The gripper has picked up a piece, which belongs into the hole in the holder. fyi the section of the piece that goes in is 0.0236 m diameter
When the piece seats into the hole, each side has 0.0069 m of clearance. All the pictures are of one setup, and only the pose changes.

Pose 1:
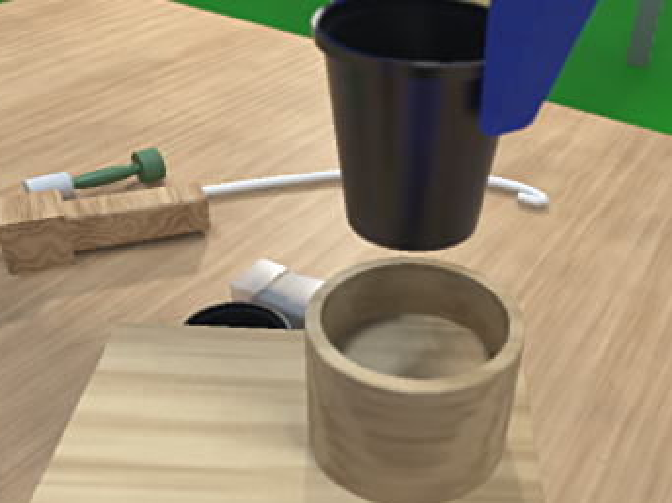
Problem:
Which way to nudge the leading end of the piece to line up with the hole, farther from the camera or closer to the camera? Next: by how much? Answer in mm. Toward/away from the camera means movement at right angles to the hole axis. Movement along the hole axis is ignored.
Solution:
0.4 mm farther
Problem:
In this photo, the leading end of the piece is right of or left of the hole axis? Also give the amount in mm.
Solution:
2.1 mm left
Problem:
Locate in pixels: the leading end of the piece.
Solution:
(412, 216)
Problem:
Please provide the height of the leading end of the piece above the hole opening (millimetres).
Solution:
22.7

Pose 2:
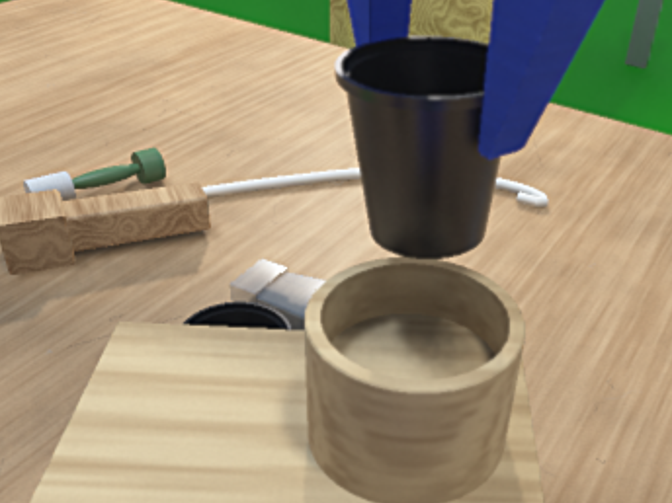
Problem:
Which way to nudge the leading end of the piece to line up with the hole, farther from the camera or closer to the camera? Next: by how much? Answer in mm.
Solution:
15.3 mm closer
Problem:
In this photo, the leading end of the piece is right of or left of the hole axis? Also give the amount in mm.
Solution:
1.0 mm right
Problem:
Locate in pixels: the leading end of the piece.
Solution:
(427, 229)
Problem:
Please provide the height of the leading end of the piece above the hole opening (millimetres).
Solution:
10.9

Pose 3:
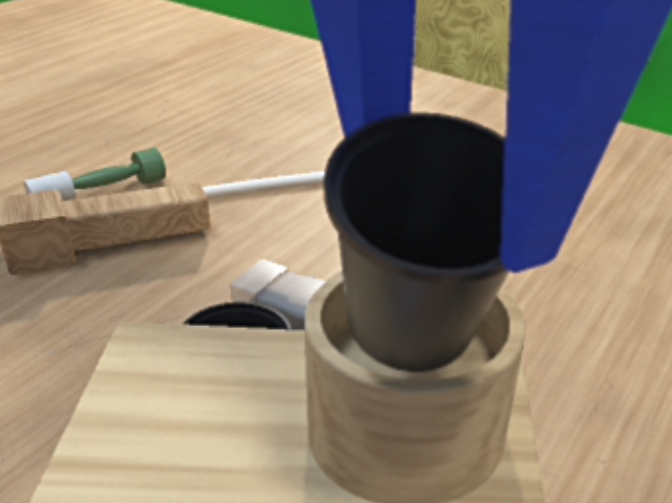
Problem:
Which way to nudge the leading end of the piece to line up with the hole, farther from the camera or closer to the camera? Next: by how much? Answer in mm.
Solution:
8.3 mm farther
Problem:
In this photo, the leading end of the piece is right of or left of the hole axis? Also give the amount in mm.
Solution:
0.8 mm left
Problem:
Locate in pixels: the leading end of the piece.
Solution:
(411, 318)
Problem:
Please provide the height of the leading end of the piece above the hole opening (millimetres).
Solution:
5.8

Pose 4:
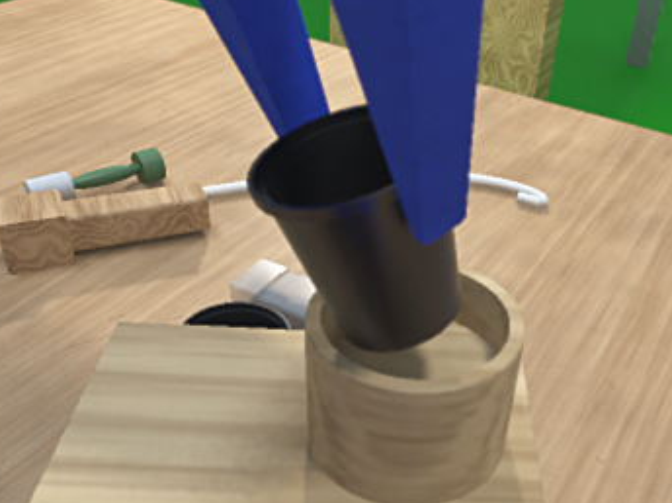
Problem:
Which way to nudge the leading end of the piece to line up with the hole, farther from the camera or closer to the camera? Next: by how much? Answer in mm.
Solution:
5.2 mm farther
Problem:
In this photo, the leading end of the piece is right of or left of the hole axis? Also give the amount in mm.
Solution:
3.1 mm left
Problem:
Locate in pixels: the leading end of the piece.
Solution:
(400, 309)
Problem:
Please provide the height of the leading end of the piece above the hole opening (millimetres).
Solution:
5.4

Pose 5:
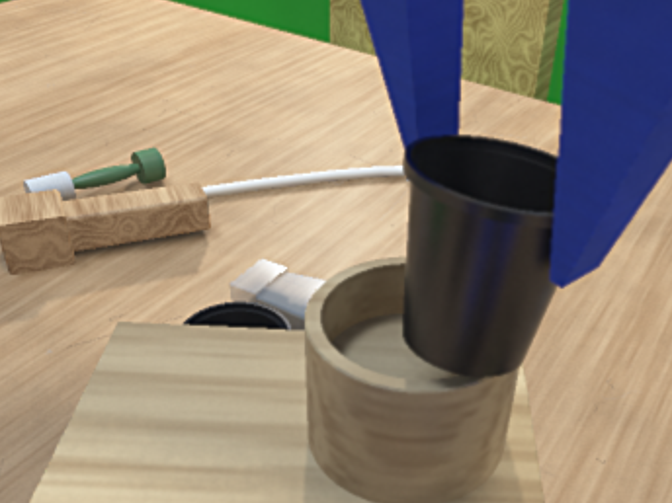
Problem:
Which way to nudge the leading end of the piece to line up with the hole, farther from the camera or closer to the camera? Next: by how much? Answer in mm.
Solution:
8.5 mm farther
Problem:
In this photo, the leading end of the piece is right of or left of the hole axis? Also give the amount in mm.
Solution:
9.7 mm right
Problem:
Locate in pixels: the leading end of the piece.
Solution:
(464, 340)
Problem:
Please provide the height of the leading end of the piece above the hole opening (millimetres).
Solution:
2.0

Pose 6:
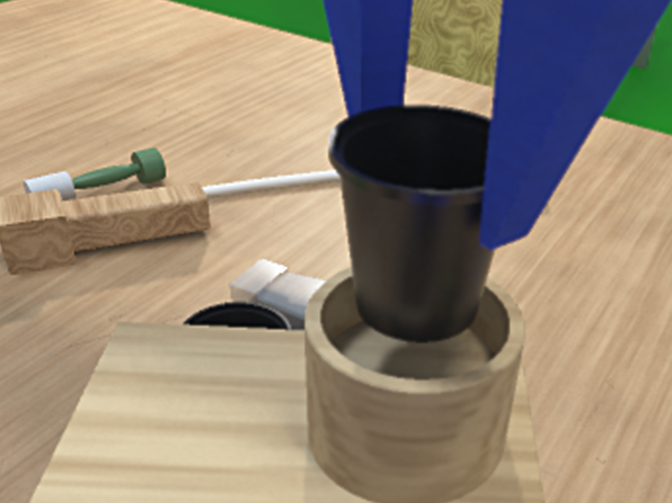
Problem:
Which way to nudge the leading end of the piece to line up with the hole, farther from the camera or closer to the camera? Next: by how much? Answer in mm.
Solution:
0.0 mm
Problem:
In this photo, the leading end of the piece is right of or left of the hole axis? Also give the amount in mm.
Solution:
0.0 mm
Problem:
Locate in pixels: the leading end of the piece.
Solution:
(417, 304)
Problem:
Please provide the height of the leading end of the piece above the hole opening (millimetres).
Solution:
2.9

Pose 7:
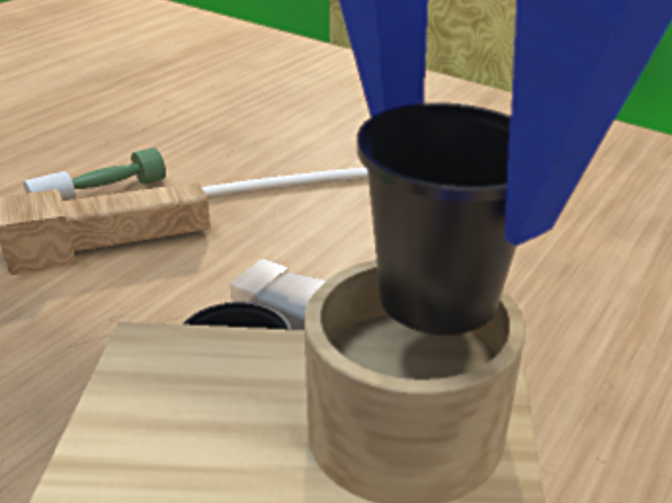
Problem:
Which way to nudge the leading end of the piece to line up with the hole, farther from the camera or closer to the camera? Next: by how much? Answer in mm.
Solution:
3.9 mm closer
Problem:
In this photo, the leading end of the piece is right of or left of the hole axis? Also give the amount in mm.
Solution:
4.2 mm right
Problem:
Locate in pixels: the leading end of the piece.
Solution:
(439, 298)
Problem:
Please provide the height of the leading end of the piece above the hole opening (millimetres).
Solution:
2.1

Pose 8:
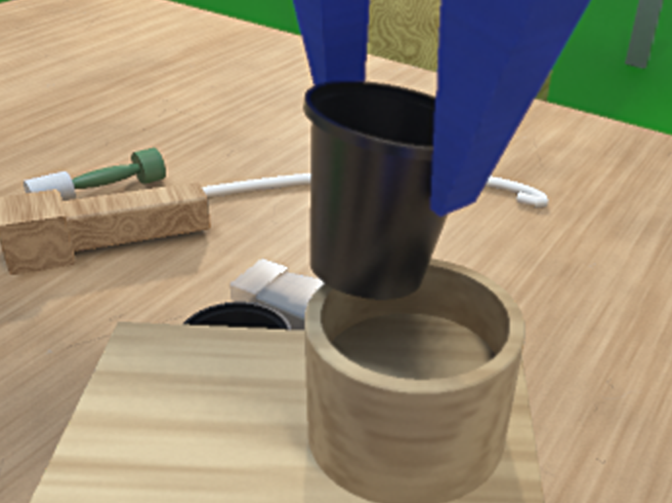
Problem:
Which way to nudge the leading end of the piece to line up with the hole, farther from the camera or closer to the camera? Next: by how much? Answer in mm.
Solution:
12.5 mm closer
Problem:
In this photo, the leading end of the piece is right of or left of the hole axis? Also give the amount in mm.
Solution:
10.5 mm left
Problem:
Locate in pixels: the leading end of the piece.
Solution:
(366, 269)
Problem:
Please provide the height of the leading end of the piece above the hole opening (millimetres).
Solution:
2.1
